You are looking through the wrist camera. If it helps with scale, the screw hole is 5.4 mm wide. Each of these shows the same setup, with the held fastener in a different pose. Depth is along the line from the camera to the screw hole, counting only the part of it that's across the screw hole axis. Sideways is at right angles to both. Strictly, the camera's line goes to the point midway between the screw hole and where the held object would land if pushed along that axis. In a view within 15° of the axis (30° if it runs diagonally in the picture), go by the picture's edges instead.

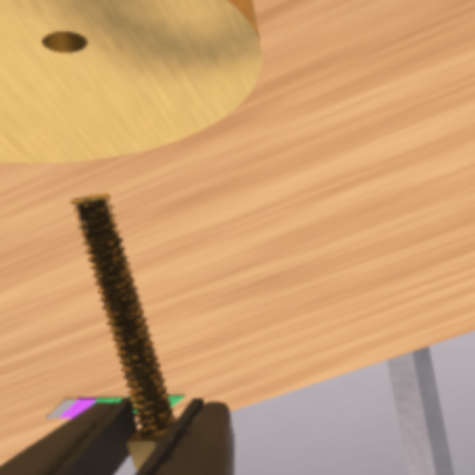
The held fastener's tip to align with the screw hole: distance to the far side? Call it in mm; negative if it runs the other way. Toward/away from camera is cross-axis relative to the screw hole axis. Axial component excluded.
0.1

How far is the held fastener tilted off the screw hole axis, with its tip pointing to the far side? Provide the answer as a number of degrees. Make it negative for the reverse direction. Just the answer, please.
-28
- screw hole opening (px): (65, 42)
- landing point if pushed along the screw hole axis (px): (66, 41)

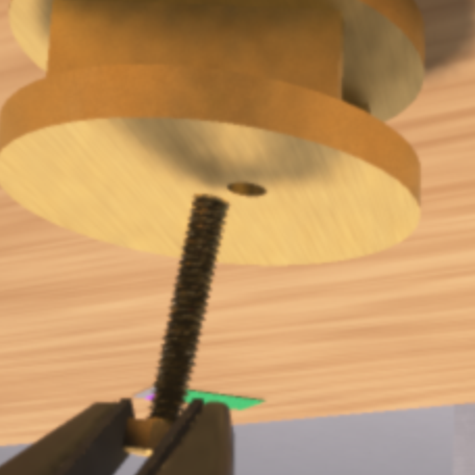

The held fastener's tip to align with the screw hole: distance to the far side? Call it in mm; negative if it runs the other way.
1.0

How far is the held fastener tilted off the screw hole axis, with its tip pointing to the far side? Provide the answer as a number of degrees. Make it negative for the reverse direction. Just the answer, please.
-6
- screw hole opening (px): (247, 189)
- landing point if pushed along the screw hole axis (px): (212, 183)

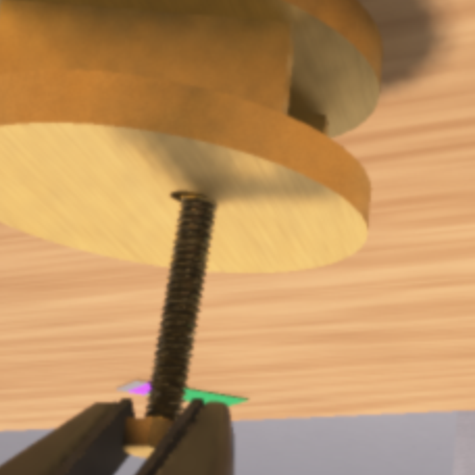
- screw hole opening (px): (190, 198)
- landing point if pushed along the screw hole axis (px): (199, 199)

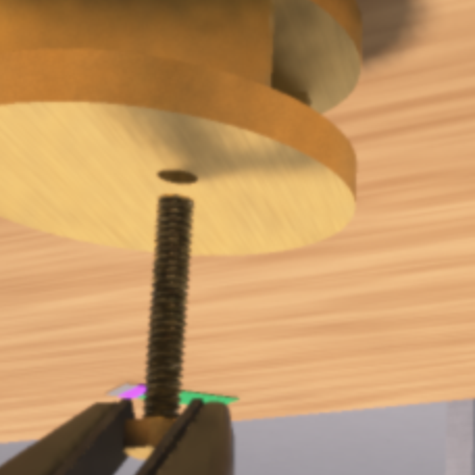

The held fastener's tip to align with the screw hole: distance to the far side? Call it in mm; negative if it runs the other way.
0.0

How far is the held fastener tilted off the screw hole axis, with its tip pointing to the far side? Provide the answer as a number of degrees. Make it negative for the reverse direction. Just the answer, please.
0
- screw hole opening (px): (177, 177)
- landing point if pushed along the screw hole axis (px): (177, 177)

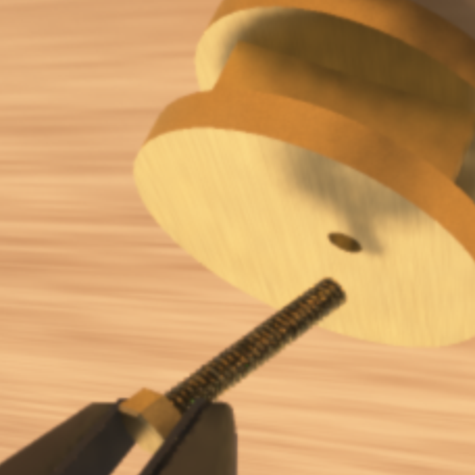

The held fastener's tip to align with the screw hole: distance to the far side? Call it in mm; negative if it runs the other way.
0.0

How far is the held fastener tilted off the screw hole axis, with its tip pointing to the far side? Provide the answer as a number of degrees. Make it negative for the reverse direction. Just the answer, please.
8
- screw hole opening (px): (344, 242)
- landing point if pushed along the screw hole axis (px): (354, 247)

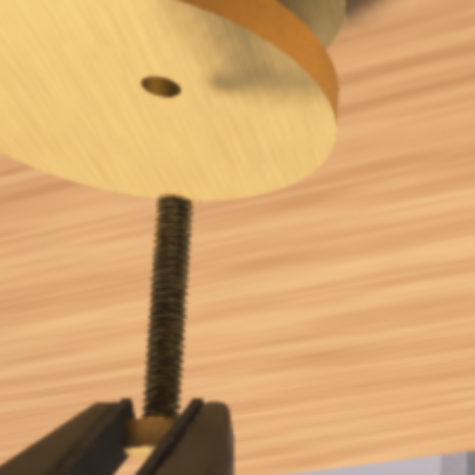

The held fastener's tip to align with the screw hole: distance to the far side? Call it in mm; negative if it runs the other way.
-0.2

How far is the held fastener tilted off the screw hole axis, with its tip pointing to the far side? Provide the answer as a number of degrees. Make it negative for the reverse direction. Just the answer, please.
-6
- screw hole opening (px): (161, 86)
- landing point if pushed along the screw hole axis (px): (187, 93)
